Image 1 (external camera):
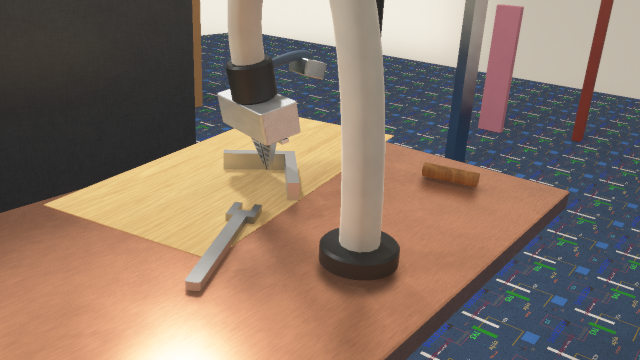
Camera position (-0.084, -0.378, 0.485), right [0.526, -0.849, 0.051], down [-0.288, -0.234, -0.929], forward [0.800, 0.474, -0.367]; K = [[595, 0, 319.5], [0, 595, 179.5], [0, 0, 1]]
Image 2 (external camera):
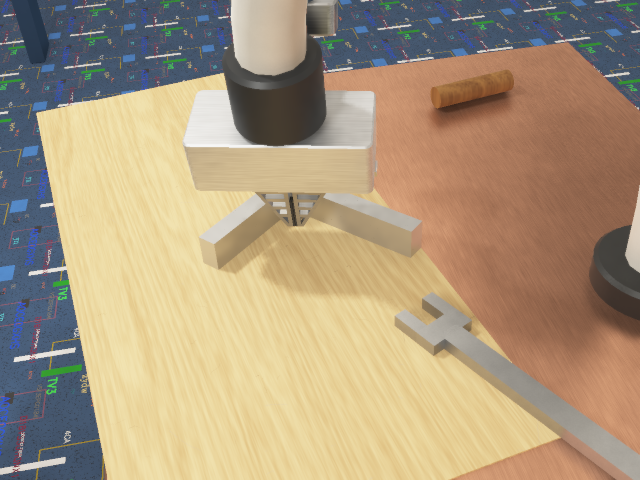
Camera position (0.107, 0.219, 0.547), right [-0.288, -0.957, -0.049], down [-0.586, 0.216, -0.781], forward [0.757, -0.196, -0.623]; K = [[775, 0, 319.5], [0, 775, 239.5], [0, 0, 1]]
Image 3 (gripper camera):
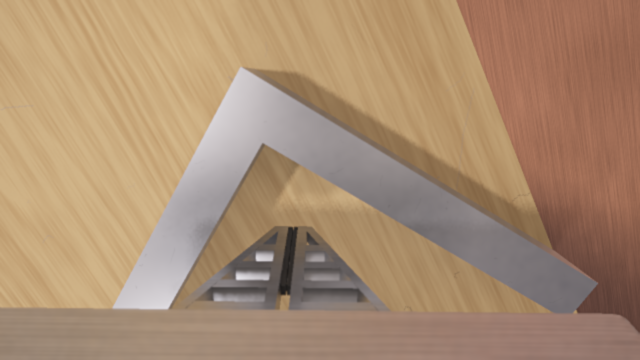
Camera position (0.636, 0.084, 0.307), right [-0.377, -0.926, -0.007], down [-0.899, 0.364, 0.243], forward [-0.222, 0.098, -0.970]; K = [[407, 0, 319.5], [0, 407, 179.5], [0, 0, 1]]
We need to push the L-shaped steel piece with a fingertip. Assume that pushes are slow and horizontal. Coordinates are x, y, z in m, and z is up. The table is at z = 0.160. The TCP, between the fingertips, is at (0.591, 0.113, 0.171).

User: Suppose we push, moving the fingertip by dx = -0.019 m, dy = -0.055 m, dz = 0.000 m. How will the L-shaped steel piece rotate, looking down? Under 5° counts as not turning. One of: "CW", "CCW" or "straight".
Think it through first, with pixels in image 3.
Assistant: The push goes from (293, 231) to (458, 222).
In image 3, it goes mostly right.
The center of mass is at (313, 211).
The push's line passes below the center of mass.
Pushing right, below the center of mass, turns it counterclockwise.
Answer: CCW
